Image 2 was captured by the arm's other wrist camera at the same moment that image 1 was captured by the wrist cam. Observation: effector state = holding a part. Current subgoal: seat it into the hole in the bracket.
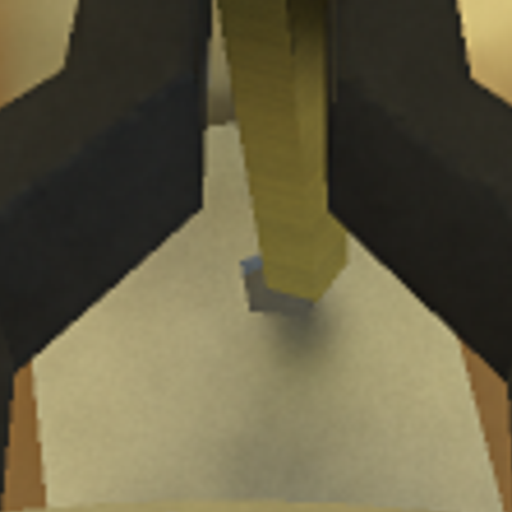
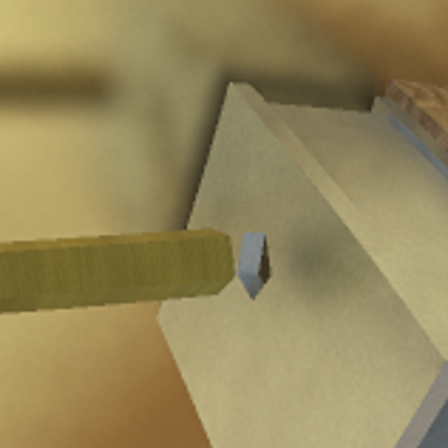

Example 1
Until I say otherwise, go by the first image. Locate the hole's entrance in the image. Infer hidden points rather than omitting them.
[283, 280]

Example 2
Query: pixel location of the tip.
[303, 264]

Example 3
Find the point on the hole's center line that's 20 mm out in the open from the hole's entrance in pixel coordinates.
[283, 210]

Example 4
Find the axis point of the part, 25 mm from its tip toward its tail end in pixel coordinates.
[293, 179]

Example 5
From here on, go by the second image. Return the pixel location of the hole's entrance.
[253, 263]

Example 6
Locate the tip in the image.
[221, 260]

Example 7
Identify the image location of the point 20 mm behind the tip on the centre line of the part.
[115, 268]

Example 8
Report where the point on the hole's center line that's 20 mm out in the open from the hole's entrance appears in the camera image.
[154, 261]

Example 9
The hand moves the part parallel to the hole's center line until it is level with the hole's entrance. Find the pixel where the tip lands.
[262, 260]

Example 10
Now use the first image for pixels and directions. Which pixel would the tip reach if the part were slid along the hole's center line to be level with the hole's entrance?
[302, 292]

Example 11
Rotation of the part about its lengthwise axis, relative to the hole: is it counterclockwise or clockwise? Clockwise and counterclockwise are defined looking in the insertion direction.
clockwise

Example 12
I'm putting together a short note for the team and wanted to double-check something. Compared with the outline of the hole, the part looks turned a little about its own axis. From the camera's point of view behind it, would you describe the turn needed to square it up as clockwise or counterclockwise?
Counterclockwise

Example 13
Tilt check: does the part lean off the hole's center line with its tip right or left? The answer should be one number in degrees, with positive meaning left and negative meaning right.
-3.5

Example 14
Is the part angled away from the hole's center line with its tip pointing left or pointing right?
right

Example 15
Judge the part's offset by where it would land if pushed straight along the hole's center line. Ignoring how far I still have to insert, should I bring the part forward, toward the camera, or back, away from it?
I should bring it back.

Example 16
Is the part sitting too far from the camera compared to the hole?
No

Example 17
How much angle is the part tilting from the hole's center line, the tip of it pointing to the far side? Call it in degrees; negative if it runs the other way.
3.4

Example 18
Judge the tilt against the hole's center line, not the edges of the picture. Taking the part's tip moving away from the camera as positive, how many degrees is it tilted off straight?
3.4°
